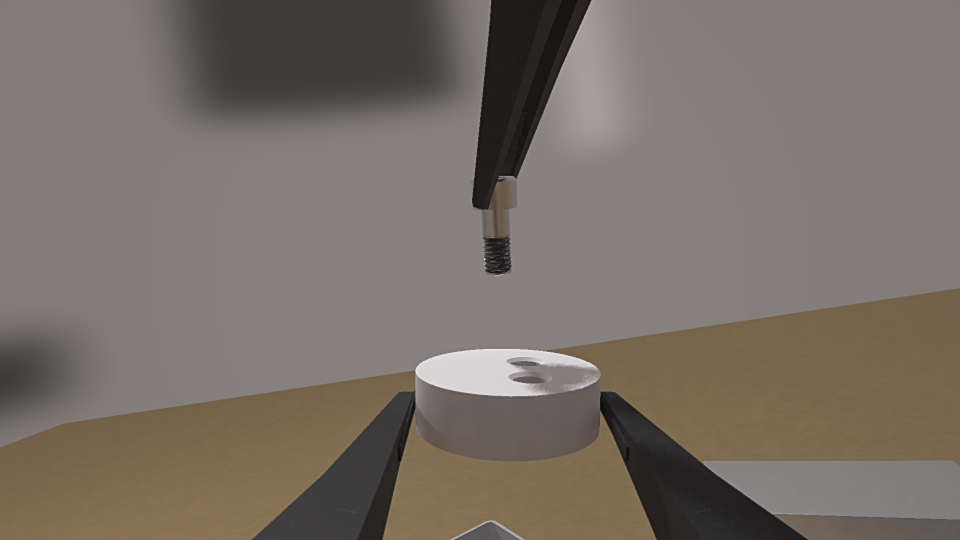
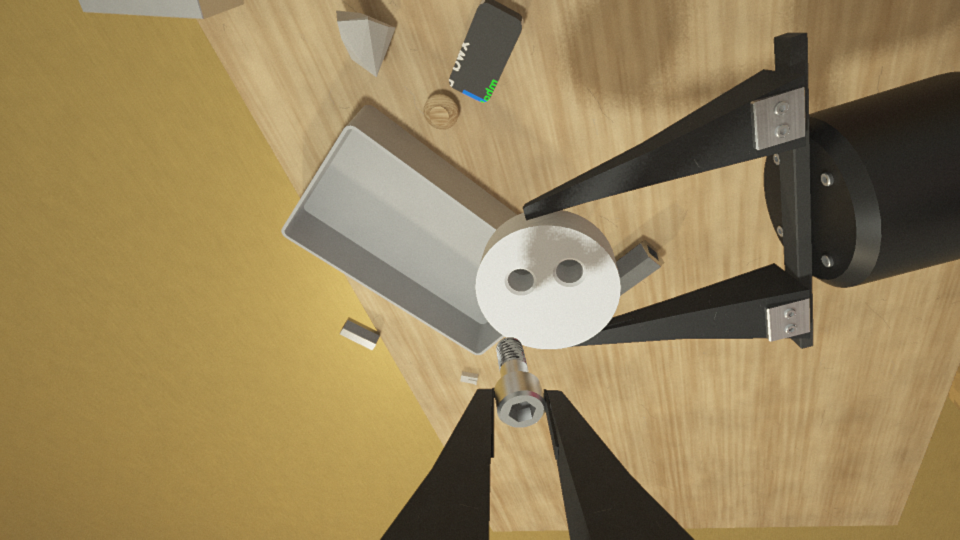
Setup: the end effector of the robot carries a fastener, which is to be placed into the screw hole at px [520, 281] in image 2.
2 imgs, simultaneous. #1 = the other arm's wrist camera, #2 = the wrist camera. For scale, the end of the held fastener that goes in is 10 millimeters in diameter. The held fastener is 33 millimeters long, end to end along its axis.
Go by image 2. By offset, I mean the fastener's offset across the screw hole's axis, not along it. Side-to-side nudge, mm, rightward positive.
1 mm
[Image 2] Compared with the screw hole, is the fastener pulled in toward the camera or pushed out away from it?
Pushed out
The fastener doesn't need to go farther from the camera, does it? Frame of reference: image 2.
No, it doesn't.
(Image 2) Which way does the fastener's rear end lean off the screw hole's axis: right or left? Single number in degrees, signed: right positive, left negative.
12
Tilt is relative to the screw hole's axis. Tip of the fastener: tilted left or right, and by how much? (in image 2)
Left by 12°
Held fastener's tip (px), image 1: [498, 272]
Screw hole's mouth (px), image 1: [525, 361]
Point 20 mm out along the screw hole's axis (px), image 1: [526, 303]
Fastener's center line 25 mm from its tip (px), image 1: [494, 200]
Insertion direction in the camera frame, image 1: [0.00, 1.00, 0.05]
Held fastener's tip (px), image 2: [509, 347]
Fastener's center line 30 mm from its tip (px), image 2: [520, 405]
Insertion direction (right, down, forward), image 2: [0.14, -0.47, 0.87]
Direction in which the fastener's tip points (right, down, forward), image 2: [-0.07, -0.48, 0.88]
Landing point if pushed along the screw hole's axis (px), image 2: [515, 303]
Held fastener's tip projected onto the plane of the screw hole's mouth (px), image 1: [497, 358]
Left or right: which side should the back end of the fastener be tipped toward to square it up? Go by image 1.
Right
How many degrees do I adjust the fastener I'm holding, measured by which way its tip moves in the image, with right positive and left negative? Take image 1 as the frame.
-3°
